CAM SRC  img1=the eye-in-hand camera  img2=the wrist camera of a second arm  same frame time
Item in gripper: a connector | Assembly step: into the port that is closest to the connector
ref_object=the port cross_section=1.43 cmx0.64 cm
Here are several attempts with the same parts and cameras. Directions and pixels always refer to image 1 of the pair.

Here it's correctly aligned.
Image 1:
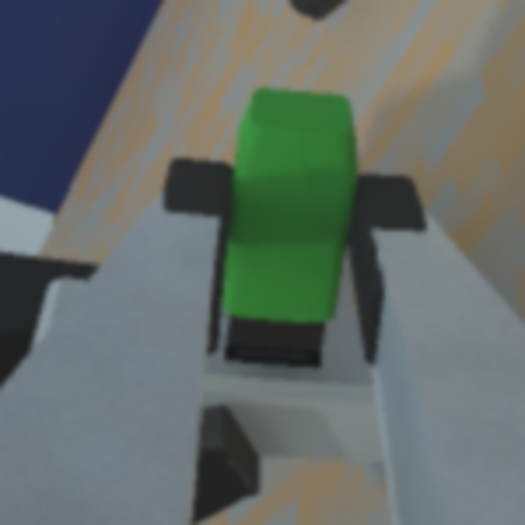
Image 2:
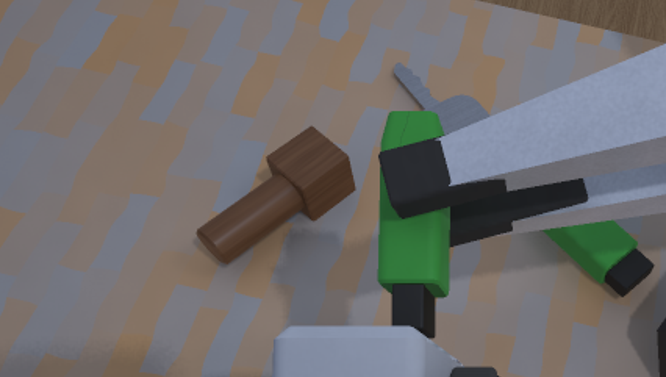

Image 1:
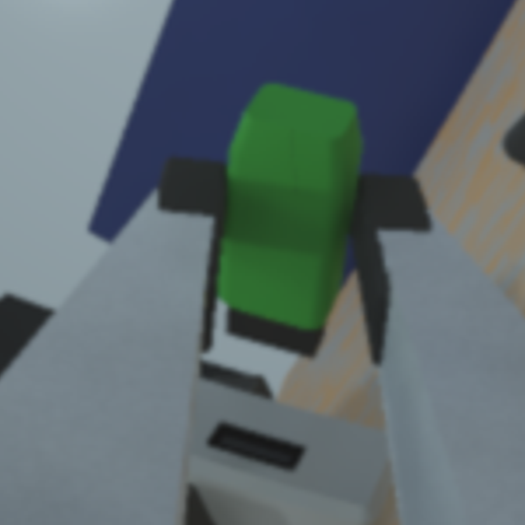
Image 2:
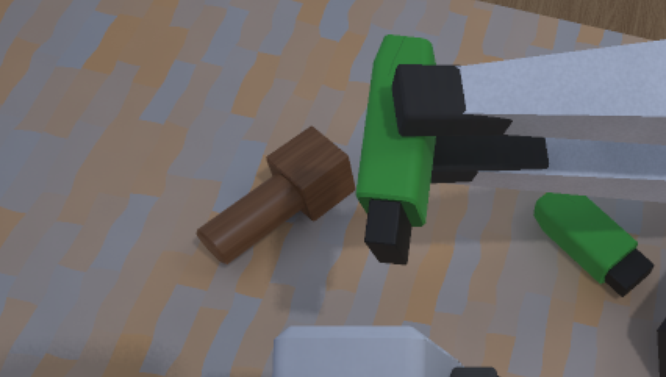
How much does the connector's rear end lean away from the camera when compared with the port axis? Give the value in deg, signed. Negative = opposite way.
-6

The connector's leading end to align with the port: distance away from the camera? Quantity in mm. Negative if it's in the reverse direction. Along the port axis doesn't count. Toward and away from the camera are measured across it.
-5.4

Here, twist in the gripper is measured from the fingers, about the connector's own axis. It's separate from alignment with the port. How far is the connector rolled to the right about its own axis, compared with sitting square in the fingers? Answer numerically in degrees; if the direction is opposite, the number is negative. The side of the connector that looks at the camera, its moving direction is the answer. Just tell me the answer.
-17

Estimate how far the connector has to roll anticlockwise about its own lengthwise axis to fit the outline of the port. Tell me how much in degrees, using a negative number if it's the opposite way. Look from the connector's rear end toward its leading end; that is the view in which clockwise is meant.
-2

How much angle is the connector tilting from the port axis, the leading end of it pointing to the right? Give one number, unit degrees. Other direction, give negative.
-1

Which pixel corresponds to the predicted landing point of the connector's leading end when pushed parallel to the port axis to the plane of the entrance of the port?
(266, 424)

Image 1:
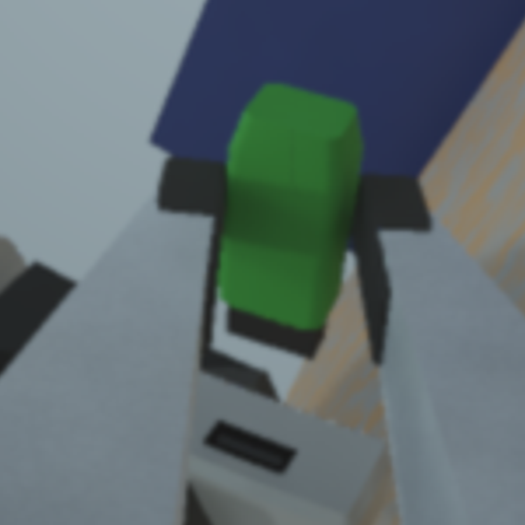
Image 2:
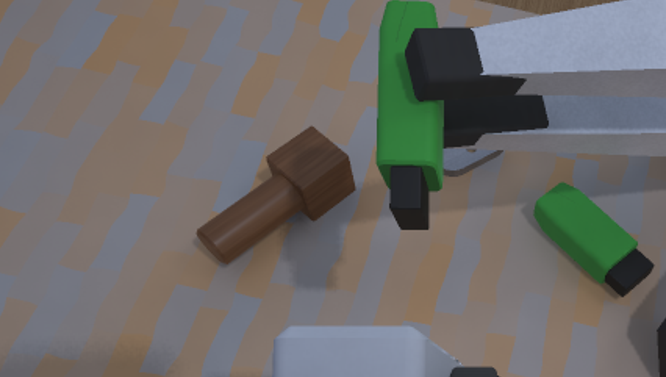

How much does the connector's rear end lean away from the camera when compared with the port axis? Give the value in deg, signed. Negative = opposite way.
0

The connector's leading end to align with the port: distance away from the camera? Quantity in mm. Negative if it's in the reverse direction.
-0.9

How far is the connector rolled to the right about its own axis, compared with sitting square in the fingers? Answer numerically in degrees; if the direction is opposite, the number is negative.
-20

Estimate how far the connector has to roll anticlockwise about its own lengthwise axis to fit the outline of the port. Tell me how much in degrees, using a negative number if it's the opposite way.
-3

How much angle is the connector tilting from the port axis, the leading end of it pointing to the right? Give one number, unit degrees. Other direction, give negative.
0

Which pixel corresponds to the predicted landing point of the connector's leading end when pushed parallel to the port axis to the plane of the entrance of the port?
(262, 444)
